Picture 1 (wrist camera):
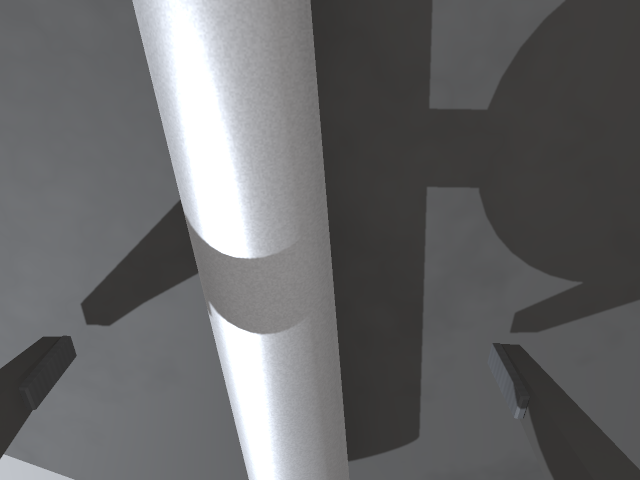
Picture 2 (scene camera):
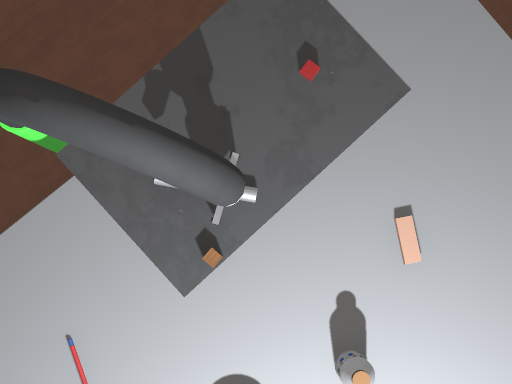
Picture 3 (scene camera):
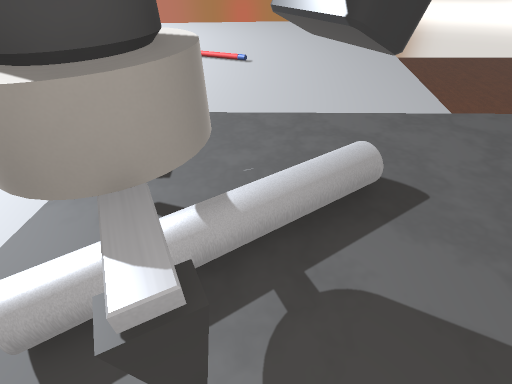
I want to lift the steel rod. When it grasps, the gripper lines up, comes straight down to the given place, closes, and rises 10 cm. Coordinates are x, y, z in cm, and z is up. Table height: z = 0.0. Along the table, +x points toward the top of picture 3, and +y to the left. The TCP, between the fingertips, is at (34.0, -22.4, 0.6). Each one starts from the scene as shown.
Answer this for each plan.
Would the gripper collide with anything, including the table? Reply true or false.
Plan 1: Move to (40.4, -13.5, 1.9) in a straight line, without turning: true
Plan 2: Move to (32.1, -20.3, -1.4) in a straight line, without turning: true
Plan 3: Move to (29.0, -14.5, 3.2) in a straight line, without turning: false
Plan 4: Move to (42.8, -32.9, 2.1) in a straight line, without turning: false
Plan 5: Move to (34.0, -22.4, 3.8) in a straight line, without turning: false
